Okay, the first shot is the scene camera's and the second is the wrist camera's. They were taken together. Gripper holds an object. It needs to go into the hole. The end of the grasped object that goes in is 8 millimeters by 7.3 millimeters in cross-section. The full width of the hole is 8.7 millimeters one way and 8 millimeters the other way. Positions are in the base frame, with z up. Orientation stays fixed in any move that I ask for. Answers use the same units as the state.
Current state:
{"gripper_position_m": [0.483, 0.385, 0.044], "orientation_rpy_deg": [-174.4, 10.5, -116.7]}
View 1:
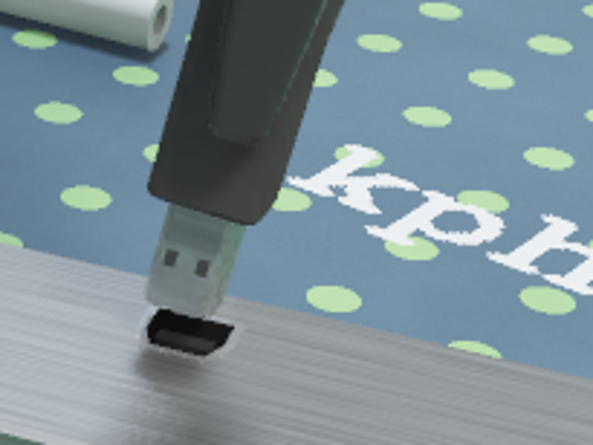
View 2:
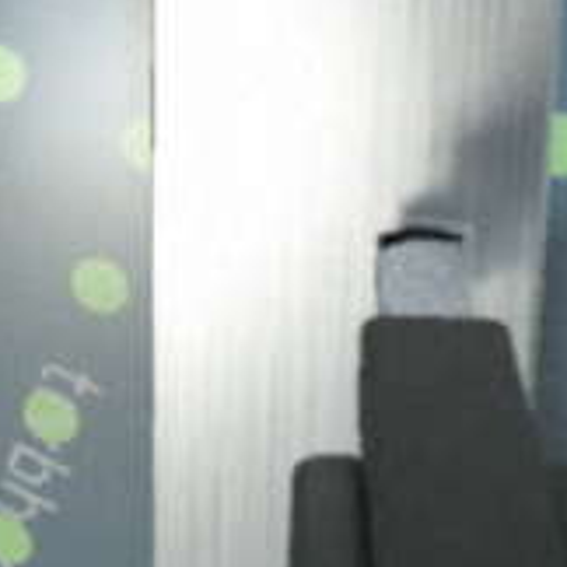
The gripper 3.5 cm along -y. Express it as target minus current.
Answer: [0.000, -0.035, 0.000]

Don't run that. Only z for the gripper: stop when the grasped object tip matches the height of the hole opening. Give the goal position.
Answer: [0.483, 0.385, 0.041]
